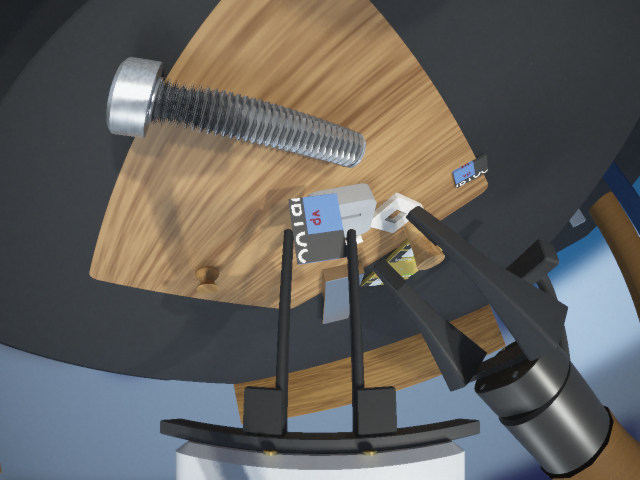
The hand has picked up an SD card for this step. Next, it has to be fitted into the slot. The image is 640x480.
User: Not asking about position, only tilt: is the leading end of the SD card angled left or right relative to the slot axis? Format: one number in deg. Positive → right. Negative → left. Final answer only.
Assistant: 8
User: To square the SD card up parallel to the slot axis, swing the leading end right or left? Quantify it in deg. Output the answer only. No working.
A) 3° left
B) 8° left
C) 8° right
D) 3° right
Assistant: B
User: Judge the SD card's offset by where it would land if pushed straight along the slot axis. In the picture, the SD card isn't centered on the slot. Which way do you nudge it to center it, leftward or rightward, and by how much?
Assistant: Rightward, 13.0 mm
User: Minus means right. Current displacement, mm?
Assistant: 13.0 mm
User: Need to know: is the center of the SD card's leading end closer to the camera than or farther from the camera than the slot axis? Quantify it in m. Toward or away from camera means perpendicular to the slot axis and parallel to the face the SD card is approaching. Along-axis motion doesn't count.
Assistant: 0.0546 m closer
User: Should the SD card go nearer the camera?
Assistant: No
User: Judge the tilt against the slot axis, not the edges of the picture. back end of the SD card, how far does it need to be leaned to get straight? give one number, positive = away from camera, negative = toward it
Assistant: -18°
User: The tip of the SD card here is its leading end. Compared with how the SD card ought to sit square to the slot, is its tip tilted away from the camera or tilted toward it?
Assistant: Toward it
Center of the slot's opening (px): (343, 218)
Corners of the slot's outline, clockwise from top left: (325, 220), (361, 213), (360, 216), (325, 223)
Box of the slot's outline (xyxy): [325, 213, 361, 223]
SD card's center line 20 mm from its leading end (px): (318, 236)
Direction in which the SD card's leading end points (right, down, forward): [-0.16, -0.97, 0.19]
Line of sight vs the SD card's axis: 70°
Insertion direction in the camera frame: [-0.24, -0.83, 0.50]
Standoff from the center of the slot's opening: 0.0177 m
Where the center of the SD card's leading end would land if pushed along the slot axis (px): (305, 171)
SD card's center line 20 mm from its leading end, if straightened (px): (322, 229)
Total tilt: 20°
